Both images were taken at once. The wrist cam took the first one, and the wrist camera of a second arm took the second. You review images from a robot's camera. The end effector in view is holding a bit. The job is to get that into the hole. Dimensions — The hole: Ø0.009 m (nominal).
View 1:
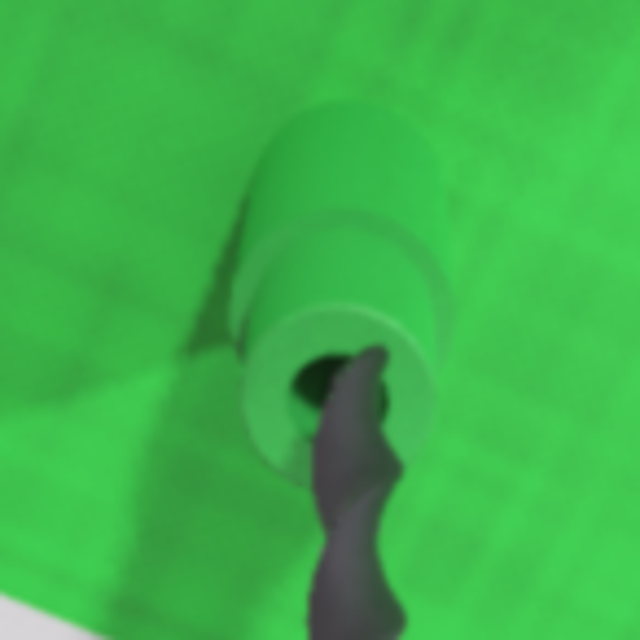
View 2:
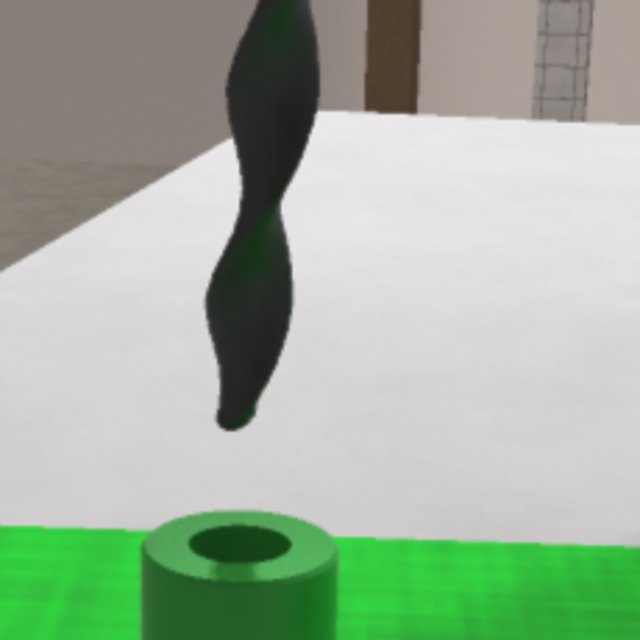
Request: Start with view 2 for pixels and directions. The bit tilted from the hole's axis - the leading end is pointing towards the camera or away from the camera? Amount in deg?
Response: Away, 11 deg
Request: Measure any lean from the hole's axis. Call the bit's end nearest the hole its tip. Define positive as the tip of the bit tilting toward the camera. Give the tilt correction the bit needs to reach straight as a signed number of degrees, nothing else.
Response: 11
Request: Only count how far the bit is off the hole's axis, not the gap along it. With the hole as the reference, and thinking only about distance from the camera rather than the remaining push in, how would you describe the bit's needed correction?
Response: Closer to the camera
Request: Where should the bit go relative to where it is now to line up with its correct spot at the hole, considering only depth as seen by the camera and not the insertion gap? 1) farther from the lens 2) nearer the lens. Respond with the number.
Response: 2
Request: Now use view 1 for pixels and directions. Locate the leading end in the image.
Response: (358,377)
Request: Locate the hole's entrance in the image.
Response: (337,402)
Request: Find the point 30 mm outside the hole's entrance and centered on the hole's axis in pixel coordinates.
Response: (330,542)
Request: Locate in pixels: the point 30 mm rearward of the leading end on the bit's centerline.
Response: (357,602)
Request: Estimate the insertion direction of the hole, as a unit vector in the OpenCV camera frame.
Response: [0.01, -0.54, 0.84]
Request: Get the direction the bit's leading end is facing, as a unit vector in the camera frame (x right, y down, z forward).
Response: [0.00, -0.71, 0.70]
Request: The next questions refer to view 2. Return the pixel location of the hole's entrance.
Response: (239,543)
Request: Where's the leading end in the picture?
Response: (236,411)
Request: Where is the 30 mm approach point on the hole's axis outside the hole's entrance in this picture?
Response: (244,202)
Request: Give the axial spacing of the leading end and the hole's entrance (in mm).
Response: 10.1 mm
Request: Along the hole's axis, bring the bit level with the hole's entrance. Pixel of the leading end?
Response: (235,518)
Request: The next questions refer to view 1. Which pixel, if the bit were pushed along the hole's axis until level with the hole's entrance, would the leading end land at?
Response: (359,336)
